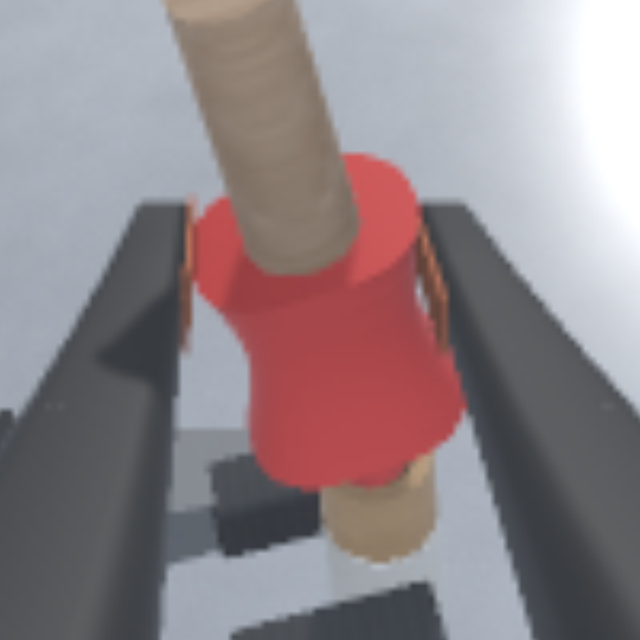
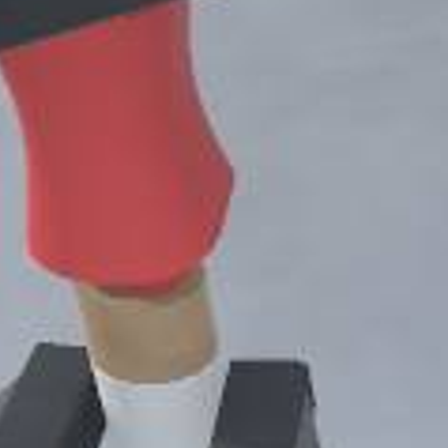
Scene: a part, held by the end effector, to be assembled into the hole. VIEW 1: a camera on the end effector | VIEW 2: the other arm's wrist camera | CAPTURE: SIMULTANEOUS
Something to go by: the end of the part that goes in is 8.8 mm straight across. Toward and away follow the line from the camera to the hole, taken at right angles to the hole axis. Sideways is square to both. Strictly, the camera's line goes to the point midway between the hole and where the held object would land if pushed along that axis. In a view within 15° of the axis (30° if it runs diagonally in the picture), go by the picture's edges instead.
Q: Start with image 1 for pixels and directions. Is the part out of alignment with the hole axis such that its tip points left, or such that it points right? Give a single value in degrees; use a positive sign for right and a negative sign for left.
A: 8
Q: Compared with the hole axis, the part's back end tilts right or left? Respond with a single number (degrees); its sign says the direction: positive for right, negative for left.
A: -8
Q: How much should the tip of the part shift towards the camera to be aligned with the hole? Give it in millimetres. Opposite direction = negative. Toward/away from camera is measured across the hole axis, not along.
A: -1.4
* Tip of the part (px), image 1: (373, 454)
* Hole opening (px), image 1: (373, 448)
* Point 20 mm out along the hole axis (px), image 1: (358, 315)
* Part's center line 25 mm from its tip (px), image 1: (321, 291)
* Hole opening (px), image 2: (138, 274)
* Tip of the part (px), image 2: (150, 270)
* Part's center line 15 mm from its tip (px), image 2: (120, 149)
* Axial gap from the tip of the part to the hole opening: 0.8 mm
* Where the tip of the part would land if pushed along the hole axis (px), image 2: (151, 276)
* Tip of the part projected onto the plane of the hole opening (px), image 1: (373, 459)
